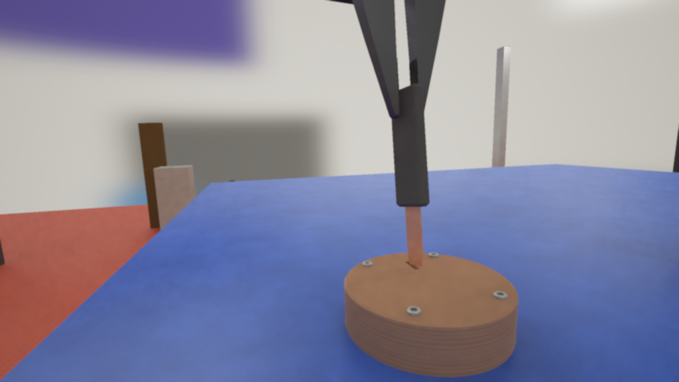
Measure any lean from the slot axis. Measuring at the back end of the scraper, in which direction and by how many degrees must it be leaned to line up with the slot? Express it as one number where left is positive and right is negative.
-4°

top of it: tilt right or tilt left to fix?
right

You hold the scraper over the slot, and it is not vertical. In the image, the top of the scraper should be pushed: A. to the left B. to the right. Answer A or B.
B

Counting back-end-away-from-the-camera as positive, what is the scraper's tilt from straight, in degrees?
9 degrees

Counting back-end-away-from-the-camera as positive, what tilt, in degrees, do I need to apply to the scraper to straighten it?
-9 degrees

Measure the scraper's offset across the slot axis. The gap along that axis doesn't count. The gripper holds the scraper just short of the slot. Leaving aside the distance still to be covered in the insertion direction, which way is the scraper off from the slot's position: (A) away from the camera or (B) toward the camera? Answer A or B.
B

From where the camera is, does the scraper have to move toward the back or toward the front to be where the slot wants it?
back

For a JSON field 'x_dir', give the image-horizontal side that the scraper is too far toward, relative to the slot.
right

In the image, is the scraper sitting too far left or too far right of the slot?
Right

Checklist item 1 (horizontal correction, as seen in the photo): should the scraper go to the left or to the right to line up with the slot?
Left
